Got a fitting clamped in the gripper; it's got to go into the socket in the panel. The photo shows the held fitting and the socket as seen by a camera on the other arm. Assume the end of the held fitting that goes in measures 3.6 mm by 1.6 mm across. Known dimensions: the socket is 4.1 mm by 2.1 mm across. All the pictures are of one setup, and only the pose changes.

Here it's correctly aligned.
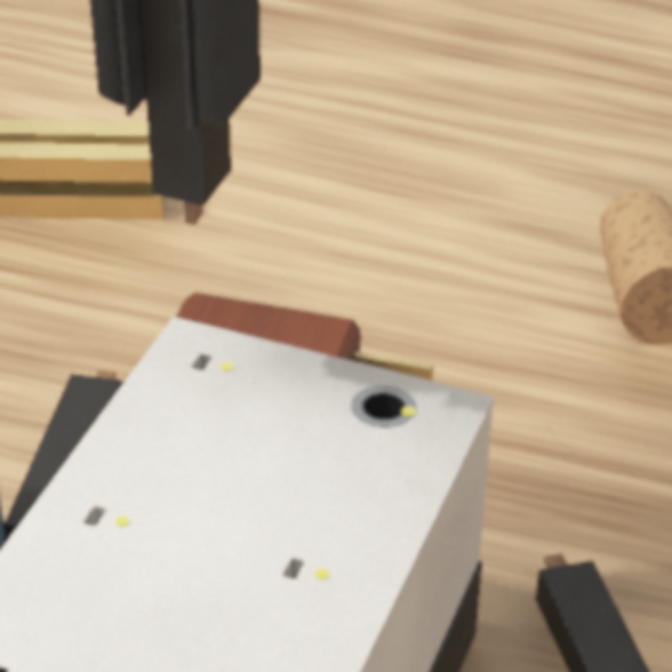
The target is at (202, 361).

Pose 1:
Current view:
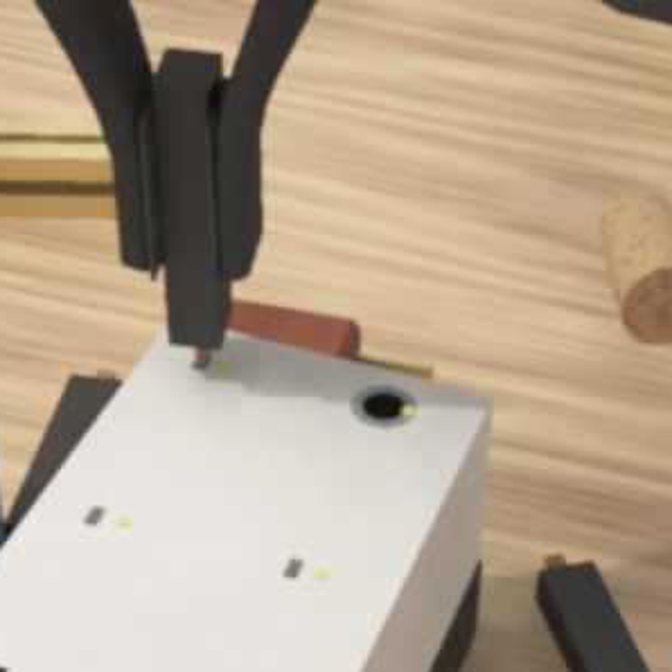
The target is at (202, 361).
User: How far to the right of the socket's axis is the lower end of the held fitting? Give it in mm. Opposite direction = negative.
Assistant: 0.1
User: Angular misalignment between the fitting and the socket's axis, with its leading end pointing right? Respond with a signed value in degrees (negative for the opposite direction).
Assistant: 0.0
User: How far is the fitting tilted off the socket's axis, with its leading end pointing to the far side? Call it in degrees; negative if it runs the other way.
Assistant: 0.0
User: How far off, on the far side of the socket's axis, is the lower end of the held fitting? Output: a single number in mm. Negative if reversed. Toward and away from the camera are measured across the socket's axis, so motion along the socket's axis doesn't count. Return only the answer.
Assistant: 0.2
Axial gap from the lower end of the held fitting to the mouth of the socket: 0.2 mm

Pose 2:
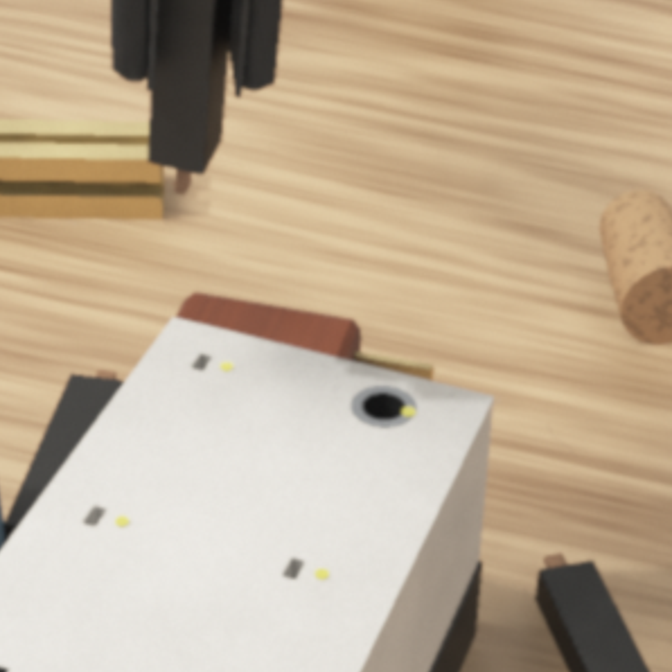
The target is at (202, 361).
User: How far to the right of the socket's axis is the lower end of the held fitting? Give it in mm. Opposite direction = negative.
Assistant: -1.4
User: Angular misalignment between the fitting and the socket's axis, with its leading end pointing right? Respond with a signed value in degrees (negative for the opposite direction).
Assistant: -5.7
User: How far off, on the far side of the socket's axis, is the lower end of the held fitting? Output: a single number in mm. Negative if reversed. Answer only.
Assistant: 1.3
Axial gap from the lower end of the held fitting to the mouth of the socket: 29.8 mm

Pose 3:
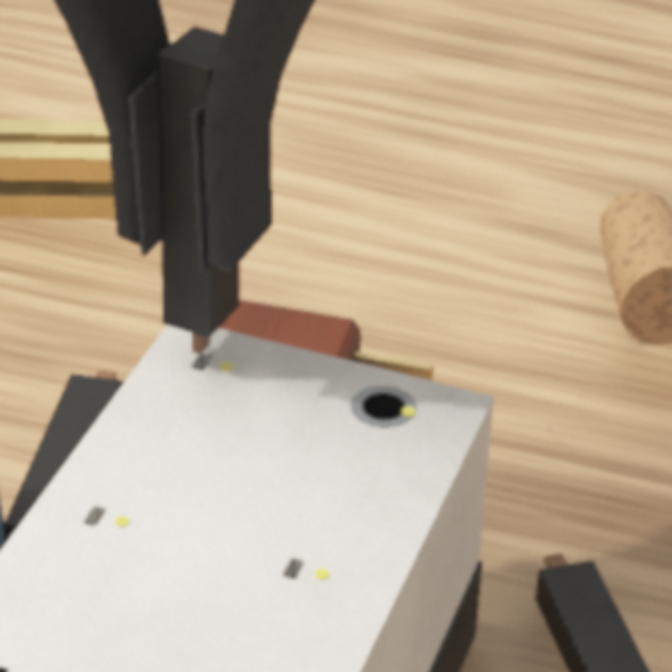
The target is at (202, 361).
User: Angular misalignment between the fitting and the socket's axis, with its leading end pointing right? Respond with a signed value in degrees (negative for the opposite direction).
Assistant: -2.6
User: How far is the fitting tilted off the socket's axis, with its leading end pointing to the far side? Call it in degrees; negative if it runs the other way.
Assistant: -2.5
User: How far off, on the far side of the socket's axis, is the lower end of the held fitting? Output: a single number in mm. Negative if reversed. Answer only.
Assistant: 1.4
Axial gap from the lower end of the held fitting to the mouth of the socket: 1.5 mm

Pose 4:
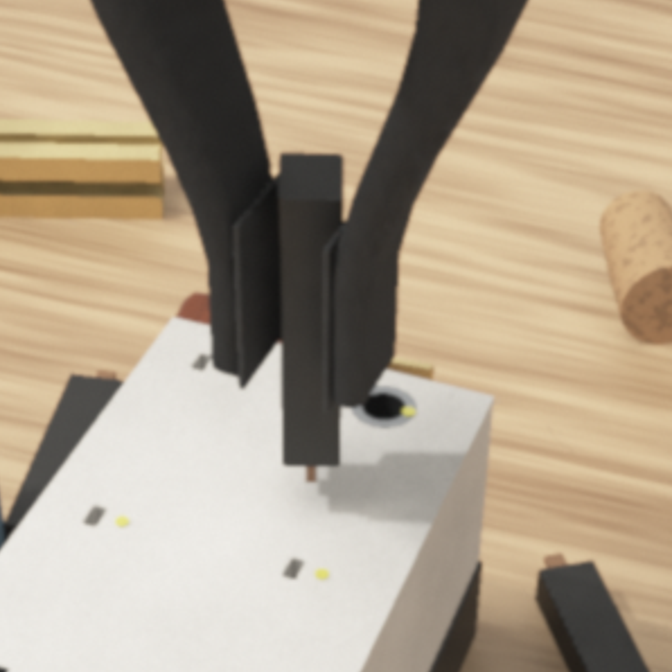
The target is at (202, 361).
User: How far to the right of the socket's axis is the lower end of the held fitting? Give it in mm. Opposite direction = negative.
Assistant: 15.4
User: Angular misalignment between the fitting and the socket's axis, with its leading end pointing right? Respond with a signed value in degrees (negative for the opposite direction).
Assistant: 0.0
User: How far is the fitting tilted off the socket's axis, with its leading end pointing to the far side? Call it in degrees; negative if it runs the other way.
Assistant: 0.0
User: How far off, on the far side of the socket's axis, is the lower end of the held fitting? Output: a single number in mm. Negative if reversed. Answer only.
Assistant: -29.2
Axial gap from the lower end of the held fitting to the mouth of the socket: 2.3 mm
